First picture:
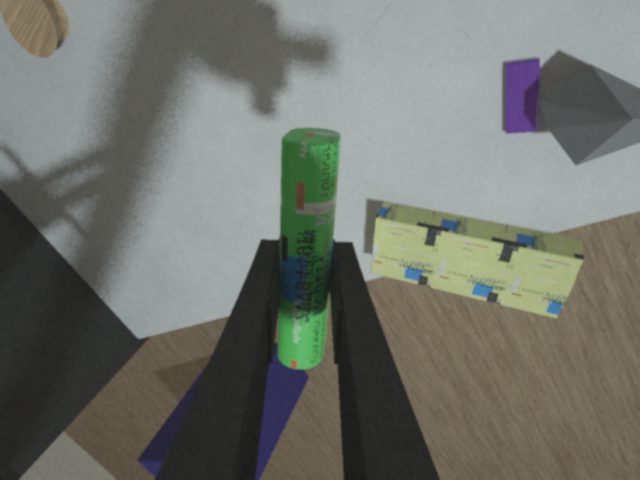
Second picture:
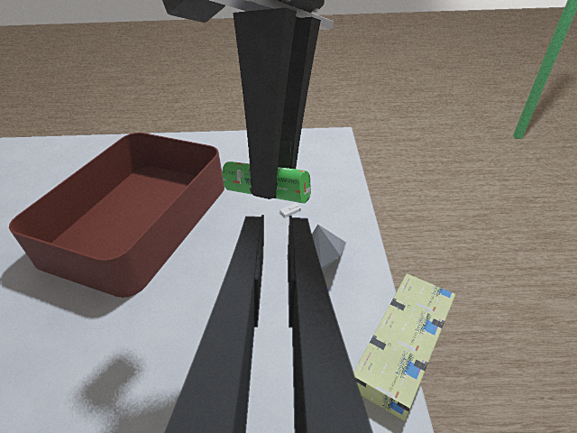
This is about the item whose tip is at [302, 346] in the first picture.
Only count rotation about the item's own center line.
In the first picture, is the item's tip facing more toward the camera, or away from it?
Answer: away

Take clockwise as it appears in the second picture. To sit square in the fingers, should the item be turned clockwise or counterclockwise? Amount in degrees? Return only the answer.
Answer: 8 degrees clockwise

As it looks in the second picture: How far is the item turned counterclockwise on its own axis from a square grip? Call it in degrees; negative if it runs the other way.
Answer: 8

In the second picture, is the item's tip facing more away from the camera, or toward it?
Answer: toward
